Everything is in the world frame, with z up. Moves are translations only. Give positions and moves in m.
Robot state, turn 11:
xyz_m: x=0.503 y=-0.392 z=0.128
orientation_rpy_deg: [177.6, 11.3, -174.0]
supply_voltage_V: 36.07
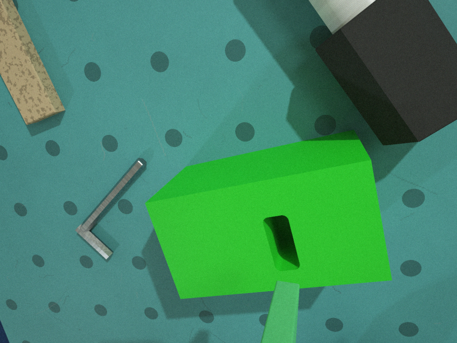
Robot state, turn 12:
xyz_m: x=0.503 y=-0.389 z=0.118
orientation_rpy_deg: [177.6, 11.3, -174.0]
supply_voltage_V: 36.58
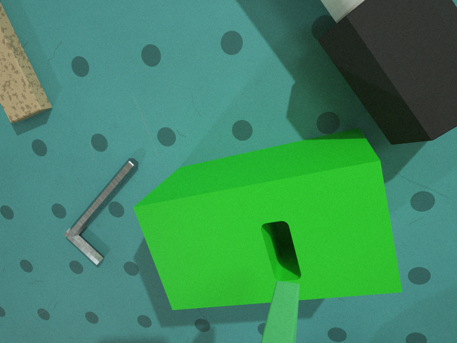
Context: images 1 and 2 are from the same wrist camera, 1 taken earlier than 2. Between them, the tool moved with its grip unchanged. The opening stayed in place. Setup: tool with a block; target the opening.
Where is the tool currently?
x=0.503 y=-0.389 z=0.118

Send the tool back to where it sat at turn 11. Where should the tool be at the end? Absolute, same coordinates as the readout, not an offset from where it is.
x=0.503 y=-0.392 z=0.128
